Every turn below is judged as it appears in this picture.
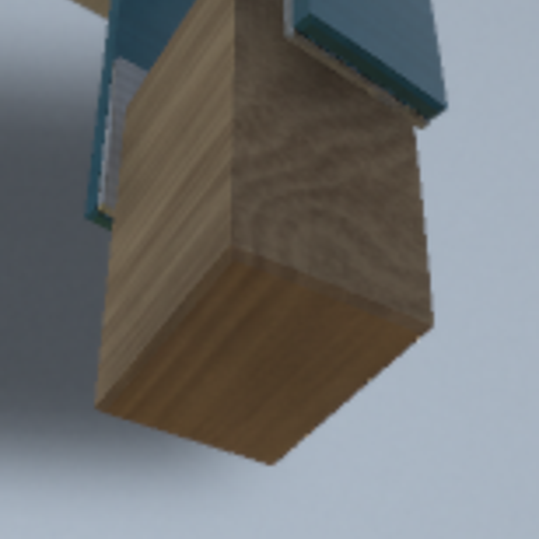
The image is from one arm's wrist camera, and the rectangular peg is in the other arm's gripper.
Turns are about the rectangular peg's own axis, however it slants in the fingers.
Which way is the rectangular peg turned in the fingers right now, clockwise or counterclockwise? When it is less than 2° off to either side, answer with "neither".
Counterclockwise
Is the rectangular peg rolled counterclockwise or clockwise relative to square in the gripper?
Counterclockwise
